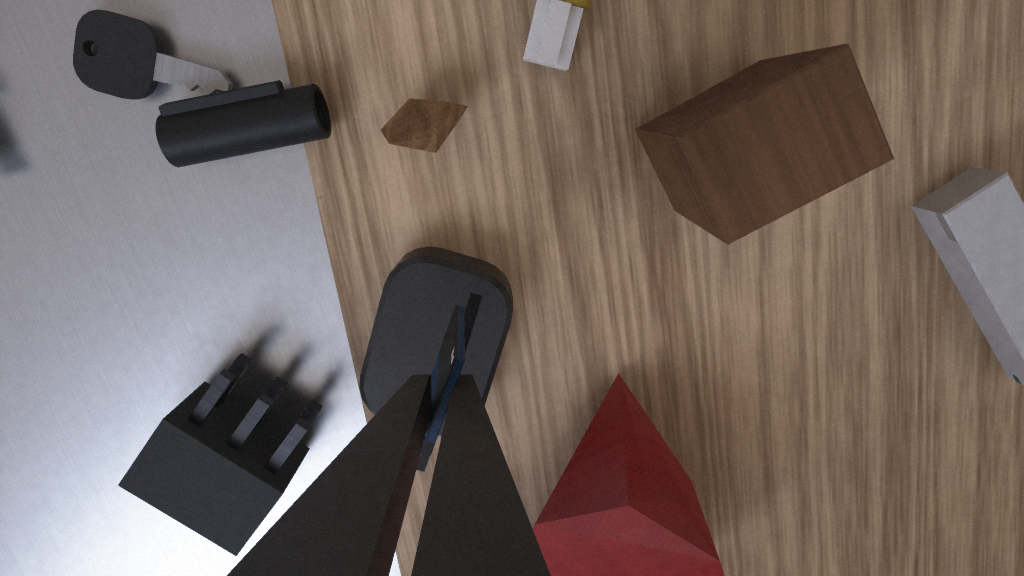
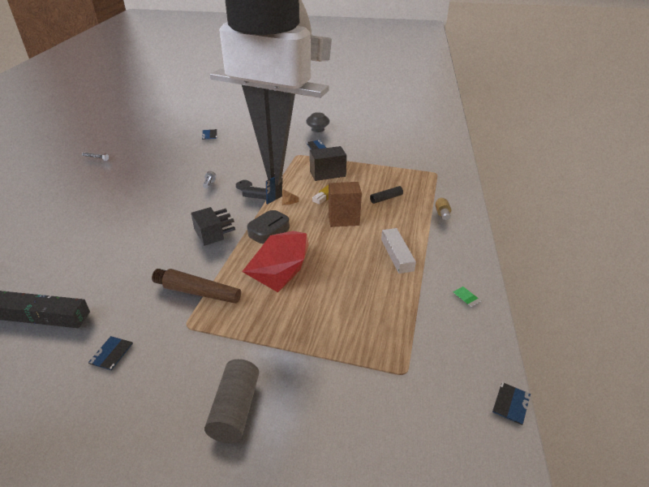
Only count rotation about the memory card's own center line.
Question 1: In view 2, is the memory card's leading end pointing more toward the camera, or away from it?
Away
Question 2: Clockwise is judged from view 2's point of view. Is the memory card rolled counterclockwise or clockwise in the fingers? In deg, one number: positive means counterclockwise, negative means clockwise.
-20
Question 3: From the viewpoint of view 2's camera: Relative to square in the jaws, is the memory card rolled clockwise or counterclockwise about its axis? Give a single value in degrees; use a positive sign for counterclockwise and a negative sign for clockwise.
-20
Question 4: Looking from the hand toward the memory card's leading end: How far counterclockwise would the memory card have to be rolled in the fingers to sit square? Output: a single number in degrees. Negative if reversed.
20
